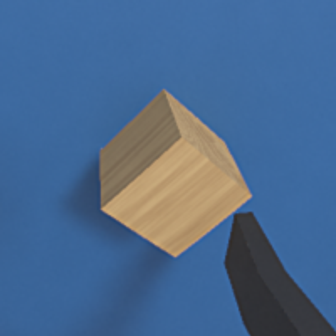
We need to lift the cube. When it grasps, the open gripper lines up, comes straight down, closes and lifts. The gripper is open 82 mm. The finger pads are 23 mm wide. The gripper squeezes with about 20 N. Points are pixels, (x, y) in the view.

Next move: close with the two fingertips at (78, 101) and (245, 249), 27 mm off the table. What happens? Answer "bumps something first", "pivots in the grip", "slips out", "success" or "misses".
success
